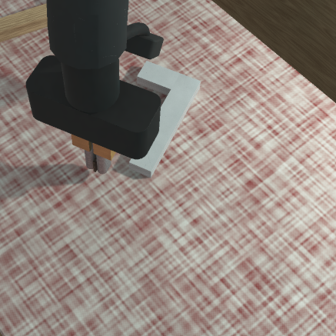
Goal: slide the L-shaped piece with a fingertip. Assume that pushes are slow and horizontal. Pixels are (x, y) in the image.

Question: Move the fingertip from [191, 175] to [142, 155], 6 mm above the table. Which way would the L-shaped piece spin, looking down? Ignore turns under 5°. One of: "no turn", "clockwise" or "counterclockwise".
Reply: clockwise
